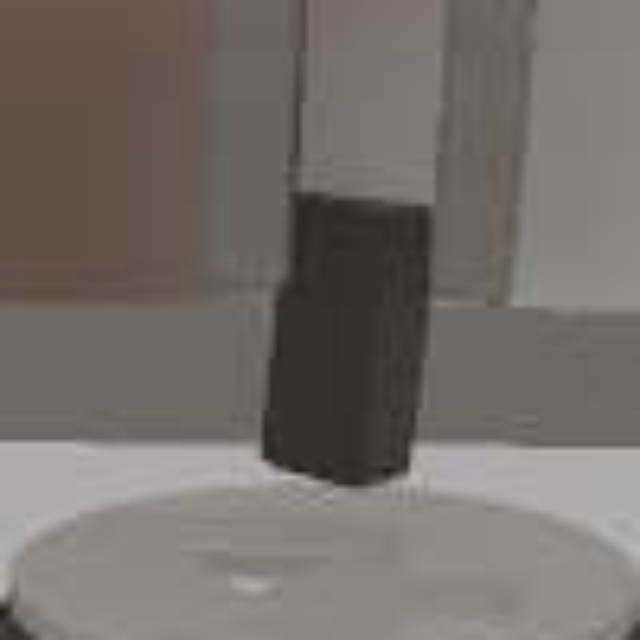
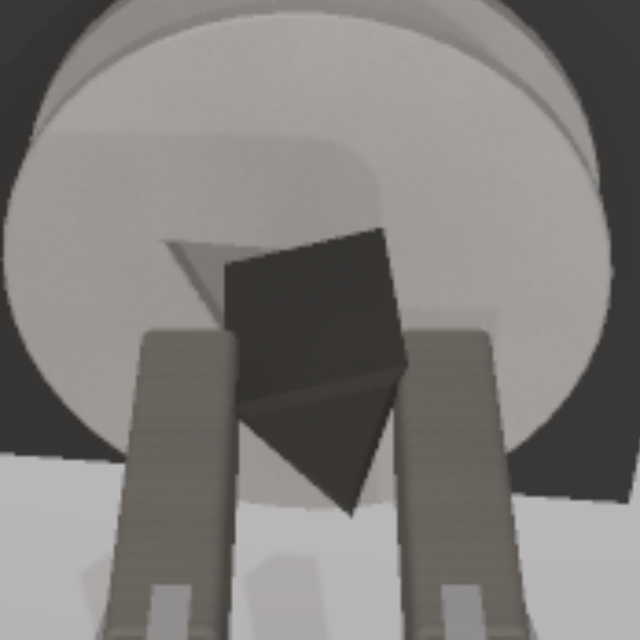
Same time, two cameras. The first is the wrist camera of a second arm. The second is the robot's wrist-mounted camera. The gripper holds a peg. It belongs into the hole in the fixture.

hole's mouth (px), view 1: (260, 564)
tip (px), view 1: (343, 479)
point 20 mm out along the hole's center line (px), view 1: (261, 382)
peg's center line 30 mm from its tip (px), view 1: (374, 201)
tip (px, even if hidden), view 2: (313, 281)
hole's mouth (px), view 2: (241, 285)
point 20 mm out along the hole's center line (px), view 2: (225, 400)
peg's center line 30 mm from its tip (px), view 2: (328, 435)
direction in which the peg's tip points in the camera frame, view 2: [-0.05, -0.40, 0.92]
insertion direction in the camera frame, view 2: [0.05, -0.52, 0.85]
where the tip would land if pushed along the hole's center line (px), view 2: (317, 239)
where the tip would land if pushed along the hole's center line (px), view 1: (341, 549)
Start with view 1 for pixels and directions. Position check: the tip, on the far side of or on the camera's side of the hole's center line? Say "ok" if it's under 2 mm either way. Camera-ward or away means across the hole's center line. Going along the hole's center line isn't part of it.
far side
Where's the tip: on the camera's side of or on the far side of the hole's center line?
far side
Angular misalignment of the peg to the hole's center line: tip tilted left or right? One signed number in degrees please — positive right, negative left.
-6
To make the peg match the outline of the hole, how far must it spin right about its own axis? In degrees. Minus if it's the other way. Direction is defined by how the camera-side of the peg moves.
-17
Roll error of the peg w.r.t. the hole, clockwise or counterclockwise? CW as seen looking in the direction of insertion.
counterclockwise
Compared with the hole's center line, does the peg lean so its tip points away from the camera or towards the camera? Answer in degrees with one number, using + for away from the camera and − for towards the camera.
-8
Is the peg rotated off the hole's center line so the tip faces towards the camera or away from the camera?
towards
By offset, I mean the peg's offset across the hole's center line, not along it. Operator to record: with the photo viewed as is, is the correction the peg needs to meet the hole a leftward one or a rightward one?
Leftward
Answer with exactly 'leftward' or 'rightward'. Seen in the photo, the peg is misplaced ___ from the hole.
rightward
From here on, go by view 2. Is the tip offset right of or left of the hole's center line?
right
